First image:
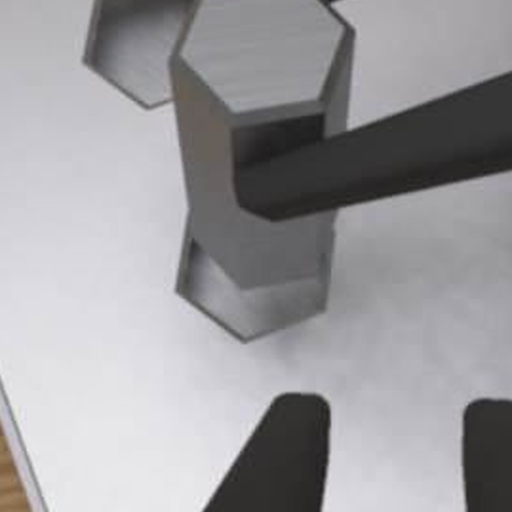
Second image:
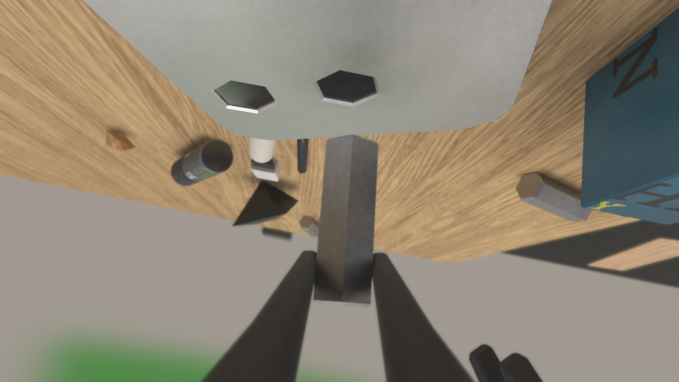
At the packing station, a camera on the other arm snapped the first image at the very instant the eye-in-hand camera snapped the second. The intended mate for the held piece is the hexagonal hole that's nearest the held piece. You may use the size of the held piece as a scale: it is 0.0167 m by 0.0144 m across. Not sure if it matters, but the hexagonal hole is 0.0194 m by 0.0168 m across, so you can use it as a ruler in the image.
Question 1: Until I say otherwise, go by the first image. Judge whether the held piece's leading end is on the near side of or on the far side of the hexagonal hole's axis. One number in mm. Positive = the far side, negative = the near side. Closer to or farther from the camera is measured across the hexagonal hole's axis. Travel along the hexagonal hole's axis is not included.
-1.7
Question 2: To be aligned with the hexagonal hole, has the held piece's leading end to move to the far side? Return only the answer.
yes
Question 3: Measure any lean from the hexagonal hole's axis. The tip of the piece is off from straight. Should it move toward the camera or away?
away
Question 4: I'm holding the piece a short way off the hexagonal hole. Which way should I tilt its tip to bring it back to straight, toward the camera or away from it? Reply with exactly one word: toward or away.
away
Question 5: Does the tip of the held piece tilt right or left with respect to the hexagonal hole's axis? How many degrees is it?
right, 1.5°
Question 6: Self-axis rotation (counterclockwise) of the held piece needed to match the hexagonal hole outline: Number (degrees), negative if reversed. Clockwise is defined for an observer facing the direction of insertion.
11.5
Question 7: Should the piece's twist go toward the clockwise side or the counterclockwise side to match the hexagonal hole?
counterclockwise
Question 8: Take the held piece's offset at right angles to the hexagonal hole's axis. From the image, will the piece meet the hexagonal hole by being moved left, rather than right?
Yes
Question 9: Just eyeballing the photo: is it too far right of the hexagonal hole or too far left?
It's too far right.
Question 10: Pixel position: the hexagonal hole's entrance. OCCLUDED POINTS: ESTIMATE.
[256, 260]
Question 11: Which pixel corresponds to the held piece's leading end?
[266, 227]
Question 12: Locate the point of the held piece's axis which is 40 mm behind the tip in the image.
[263, 66]
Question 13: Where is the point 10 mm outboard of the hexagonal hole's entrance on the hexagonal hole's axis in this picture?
[257, 234]
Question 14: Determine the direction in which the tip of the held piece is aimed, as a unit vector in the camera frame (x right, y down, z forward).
[-0.06, 0.40, 0.92]
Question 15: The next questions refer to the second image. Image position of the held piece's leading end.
[352, 144]
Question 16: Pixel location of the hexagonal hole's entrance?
[347, 89]
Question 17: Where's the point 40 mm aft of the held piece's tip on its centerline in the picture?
[342, 286]
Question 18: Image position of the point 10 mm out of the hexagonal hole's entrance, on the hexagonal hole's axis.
[346, 119]
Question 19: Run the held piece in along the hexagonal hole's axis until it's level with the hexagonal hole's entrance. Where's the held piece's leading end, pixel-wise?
[353, 88]
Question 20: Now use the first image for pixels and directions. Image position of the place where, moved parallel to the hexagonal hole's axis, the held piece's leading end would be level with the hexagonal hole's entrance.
[263, 274]
